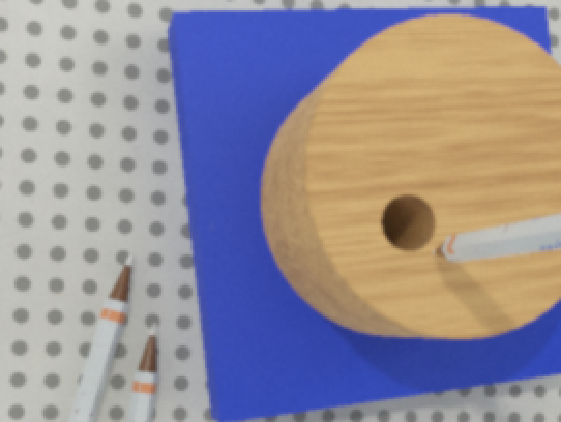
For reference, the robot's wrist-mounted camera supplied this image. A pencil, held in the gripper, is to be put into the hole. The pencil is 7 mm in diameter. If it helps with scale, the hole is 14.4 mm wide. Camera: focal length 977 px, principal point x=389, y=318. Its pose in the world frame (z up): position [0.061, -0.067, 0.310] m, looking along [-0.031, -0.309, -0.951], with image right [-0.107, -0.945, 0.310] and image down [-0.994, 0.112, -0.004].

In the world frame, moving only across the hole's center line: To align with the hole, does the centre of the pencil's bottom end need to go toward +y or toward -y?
+y
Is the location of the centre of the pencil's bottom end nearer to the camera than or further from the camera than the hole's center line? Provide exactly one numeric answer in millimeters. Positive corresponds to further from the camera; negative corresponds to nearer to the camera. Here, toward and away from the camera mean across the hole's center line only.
4.2
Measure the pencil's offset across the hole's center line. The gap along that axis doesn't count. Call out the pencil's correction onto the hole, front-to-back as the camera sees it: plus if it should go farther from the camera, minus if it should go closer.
-4.2 mm
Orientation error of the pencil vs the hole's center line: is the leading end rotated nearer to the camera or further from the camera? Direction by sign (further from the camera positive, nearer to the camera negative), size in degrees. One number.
1
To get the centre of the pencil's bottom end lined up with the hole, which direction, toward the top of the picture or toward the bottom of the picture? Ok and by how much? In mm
Up, 8.6 mm
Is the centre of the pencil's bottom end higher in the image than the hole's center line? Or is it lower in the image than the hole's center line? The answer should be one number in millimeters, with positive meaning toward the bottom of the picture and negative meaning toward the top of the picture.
8.6
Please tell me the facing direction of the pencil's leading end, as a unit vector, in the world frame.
[0.01, -0.02, -1.00]
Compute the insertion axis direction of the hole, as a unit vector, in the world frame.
[0.00, 0.00, -1.00]
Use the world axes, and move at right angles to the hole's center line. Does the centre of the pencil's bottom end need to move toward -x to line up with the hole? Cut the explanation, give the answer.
No
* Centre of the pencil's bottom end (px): x=433, y=252
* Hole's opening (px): x=408, y=223
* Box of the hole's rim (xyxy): [381, 194, 435, 251]
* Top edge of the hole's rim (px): x=401, y=194
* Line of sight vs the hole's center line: 20°
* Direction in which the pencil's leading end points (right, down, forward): [-0.30, -0.01, 0.96]
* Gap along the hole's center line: 1.3 mm
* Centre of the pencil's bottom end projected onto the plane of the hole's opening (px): x=431, y=252
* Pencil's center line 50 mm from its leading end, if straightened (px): x=520, y=235
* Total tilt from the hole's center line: 1°
